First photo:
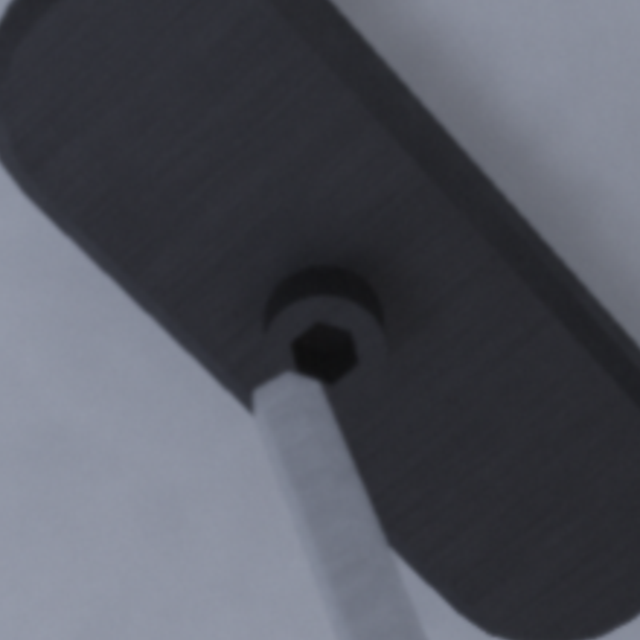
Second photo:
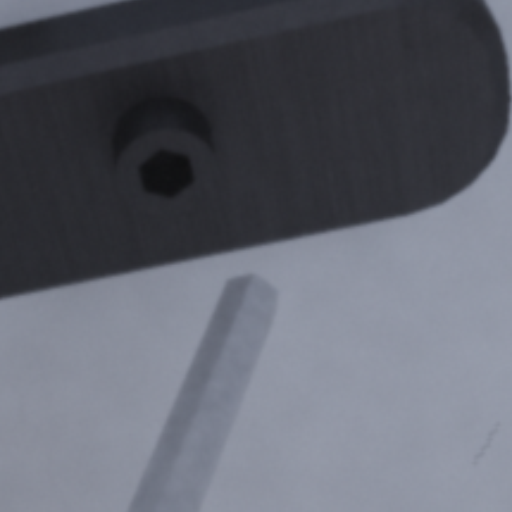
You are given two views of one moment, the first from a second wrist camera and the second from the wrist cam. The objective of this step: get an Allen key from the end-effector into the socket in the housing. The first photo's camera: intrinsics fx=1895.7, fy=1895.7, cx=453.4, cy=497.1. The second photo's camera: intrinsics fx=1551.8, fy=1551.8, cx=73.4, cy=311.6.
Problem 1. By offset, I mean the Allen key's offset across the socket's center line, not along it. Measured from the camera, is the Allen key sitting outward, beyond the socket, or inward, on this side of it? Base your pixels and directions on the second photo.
Outward
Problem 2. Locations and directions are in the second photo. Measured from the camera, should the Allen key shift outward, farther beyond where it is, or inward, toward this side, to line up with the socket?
Inward
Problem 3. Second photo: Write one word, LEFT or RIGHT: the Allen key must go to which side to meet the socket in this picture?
LEFT
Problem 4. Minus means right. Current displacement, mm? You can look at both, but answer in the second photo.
-6.2 mm
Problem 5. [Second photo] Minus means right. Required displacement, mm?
6.2 mm
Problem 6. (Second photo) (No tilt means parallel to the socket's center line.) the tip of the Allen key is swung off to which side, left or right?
right
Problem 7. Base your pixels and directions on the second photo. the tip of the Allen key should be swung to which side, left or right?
left
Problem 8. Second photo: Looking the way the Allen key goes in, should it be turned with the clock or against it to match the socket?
Against it
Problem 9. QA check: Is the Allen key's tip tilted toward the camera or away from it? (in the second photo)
The tip is tilted 2.3° toward the camera.
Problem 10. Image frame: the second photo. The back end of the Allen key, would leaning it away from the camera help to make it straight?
No
